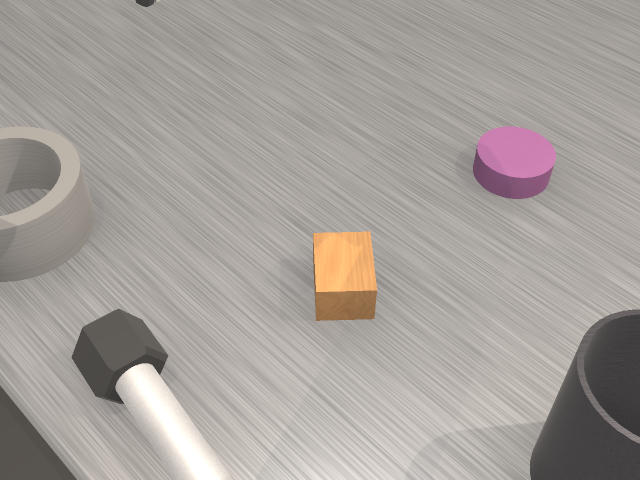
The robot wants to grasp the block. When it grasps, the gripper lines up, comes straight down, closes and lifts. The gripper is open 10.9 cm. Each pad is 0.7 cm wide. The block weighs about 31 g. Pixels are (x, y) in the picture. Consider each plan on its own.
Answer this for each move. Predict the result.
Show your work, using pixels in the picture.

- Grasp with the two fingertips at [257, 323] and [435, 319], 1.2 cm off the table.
Way in: clear.
Between the pads: nothing. They close 0.6 cm to the side of it.
Answer: The fingers miss it, and close on air.

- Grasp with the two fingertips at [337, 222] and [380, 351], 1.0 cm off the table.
Way in: clear.
The fingers overlap it by 1.9 cm from their tips.
Width at the pads: 4.9 cm
Once gripped, the pads press on it about 10° from head-on.
Weight: about 31 g
Center of mass: [343, 275], 0.9 cm horizontally from the middle of where it's gripped
The pads can hold that.
Answer: It's held firmly, and lifts cleanly.

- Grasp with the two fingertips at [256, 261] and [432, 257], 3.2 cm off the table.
Way in: clear.
Between the pads: nothing. They close 0.3 cm short of it.
Answer: The fingers miss it, and close on air.

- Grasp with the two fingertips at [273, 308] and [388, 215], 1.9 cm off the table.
Way in: clear.
The fingers overlap it by 1.0 cm from their tips.
They meet a corner or a slope.
That's too steep for friction to hold.
Answer: It slips out as the fingers close.

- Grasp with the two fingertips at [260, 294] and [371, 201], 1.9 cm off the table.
Way in: clear.
The fingers overlap it by 1.0 cm from their tips.
They meet a corner or a slope.
That's too steep for friction to hold.
Answer: It slips out as the fingers close.

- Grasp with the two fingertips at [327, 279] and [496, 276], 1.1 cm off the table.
Way in: a finger hits the block at [327, 264].
Answer: A finger hits the block on the way in.

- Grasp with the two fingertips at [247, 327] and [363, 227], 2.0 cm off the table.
Way in: clear.
The fingers overlap it by 0.9 cm from their tips.
They meet a corner or a slope.
That's too steep for friction to hold.
Answer: It slips out as the fingers close.

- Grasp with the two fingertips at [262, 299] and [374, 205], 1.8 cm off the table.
Way in: clear.
The fingers overlap it by 1.1 cm from their tips.
They meet a corner or a slope.
That's too steep for friction to hold.
Answer: It slips out as the fingers close.
